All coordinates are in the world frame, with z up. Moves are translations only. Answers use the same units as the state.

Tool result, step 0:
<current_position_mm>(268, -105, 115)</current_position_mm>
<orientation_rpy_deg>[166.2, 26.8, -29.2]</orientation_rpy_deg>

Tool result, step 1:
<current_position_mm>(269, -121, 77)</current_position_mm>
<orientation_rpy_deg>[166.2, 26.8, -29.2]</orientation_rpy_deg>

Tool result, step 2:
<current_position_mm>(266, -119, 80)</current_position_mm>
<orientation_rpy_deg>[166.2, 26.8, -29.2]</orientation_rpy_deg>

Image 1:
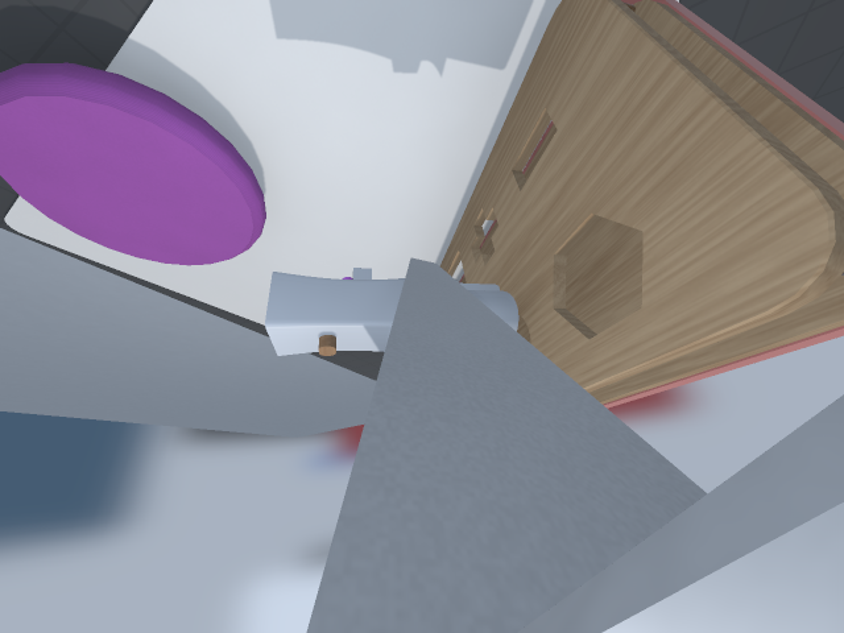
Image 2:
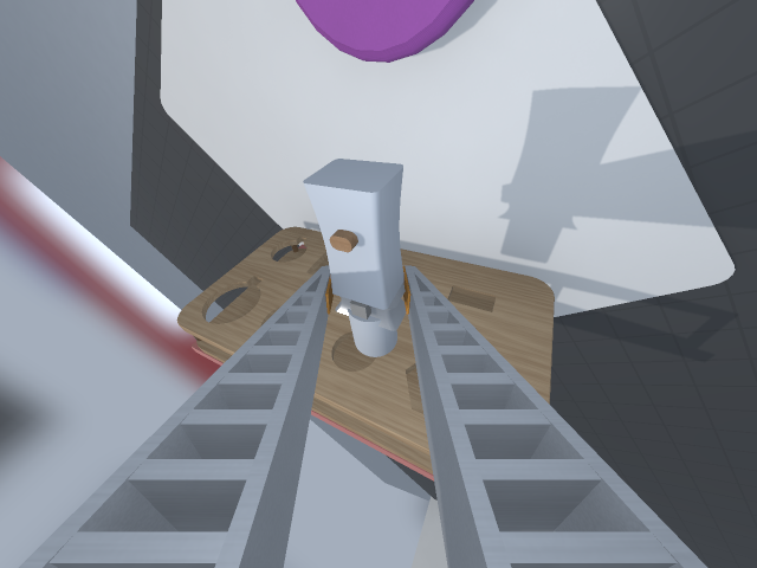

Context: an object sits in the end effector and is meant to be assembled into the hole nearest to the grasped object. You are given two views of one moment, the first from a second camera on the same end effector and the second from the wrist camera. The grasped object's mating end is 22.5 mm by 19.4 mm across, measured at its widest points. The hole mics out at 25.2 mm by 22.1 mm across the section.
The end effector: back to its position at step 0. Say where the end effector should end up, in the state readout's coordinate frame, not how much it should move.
(268, -105, 115)
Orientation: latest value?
[166.2, 26.8, -29.2]
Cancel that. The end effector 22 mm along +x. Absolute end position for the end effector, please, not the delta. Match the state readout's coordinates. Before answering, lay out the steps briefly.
Now at (266, -119, 80)
Move by (22, 0, 0)
x: 266 + 22 = 288
y: -119 + 0 = -119
z: 80 + 0 = 80
Answer: (288, -119, 80)
